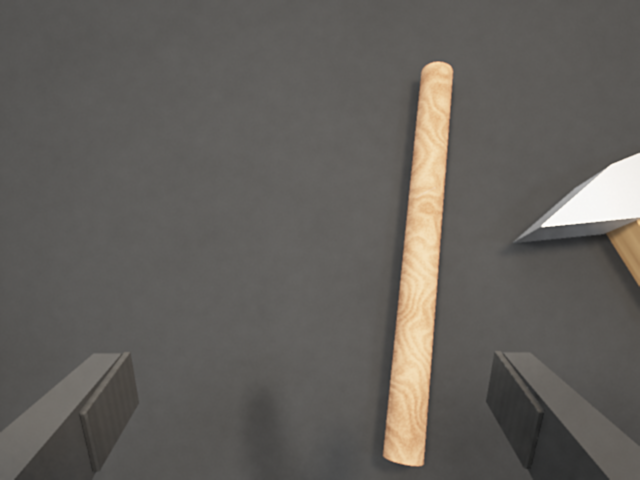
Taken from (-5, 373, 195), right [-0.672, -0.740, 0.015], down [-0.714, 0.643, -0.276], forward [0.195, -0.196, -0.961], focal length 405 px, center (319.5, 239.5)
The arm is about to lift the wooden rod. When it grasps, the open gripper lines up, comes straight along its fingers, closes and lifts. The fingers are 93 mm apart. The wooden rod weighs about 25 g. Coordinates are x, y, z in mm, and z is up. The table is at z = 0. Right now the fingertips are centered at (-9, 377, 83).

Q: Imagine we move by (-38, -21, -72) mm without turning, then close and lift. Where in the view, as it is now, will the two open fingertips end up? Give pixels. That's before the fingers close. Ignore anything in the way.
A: (301, 402) and (518, 401)

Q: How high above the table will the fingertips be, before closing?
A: 11 mm

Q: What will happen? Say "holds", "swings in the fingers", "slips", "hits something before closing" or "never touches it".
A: holds

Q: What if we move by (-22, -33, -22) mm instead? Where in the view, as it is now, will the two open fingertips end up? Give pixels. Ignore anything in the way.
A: (290, 352) and (579, 352)

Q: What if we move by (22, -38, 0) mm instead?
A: (199, 224) and (518, 225)

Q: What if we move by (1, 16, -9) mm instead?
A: (100, 414) and (437, 413)

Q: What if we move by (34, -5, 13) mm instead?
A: (49, 260) and (421, 260)

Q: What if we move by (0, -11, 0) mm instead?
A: (170, 347) and (516, 347)

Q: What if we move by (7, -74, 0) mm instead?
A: (326, 184) and (632, 185)
